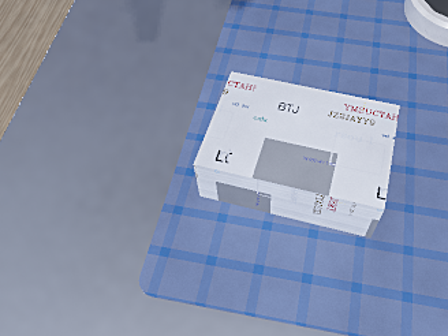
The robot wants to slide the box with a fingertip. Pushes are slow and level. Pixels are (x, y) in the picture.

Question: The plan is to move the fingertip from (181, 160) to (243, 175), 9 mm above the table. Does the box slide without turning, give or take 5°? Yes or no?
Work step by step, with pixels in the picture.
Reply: In the picture, it goes mostly right.
The center of mass is at (298, 151). Projected to the push's height, it's at (297, 160).
The push's line passes below the center of mass.
Pushing right, below the center of mass, turns it counterclockwise.
Answer: No
